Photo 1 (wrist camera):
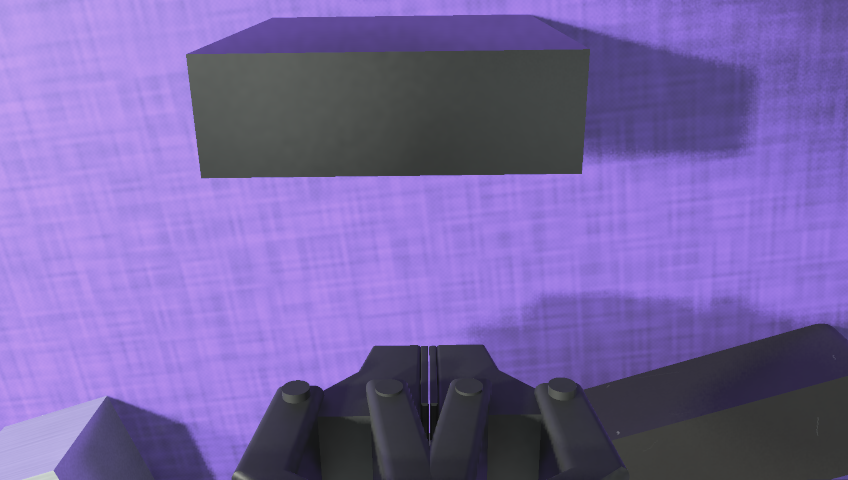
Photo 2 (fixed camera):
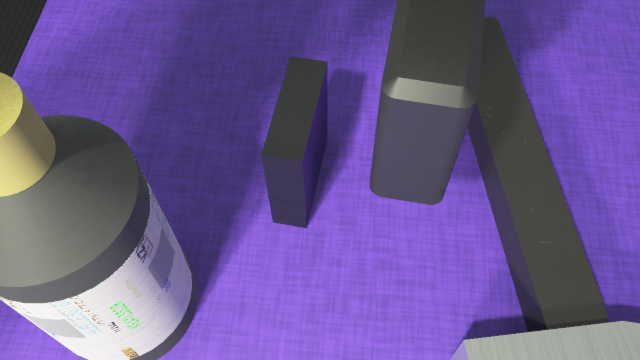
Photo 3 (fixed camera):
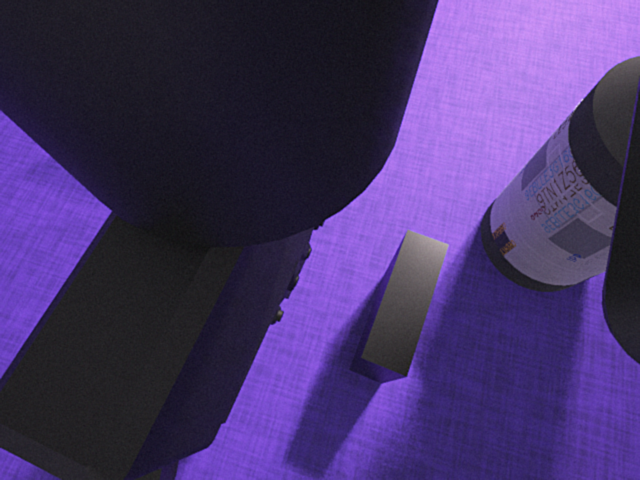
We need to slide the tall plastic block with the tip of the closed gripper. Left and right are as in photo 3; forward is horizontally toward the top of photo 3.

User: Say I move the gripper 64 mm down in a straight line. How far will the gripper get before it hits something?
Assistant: About 51 mm
